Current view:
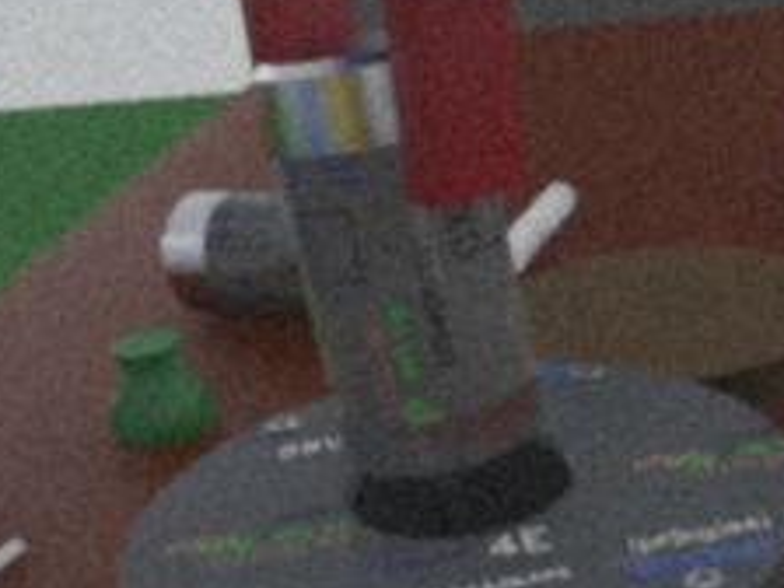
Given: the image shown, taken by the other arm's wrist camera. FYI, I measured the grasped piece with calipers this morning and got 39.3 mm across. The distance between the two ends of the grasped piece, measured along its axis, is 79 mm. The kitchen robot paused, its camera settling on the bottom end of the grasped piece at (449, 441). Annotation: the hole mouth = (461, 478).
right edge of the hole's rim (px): (570, 462)
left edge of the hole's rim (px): (352, 495)
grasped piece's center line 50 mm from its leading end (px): (392, 196)
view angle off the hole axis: 63.1°
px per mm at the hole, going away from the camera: 2.3
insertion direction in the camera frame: [0.09, 0.93, 0.35]
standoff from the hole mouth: 8.2 mm
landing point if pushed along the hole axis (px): (454, 478)
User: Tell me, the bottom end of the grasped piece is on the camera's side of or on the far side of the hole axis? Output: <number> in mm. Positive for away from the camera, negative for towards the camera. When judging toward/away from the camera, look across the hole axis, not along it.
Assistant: 0.7
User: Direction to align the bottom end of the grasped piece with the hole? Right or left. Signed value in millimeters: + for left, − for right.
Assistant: -1.5
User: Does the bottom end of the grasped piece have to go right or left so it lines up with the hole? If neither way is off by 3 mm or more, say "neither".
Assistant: neither
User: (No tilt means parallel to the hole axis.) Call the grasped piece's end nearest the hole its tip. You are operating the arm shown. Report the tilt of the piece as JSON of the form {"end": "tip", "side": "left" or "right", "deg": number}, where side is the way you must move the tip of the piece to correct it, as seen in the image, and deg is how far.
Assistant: {"end": "tip", "side": "left", "deg": 4.6}
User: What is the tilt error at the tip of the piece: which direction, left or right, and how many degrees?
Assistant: Right, 4.6°
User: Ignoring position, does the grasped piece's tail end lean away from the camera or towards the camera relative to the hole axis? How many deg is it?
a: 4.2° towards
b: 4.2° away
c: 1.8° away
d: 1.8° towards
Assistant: b
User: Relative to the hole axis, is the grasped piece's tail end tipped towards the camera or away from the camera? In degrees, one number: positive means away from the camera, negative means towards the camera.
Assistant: 4.2
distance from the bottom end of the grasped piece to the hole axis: 1.7 mm
